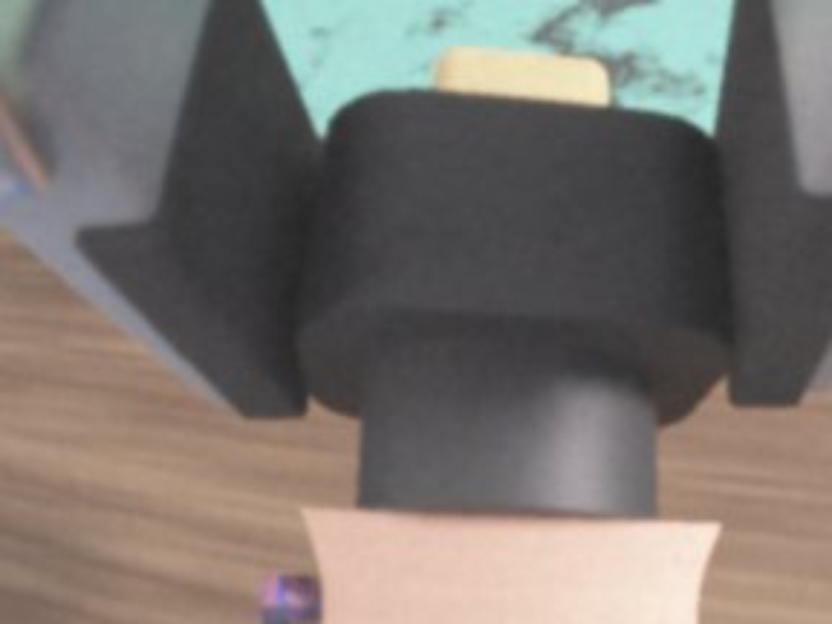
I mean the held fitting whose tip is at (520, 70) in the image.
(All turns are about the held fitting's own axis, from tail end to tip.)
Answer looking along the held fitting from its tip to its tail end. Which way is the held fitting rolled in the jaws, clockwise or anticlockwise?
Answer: anticlockwise
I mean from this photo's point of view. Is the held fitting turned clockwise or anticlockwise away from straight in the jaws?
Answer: clockwise
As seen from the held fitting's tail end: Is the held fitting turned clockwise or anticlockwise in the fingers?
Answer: clockwise
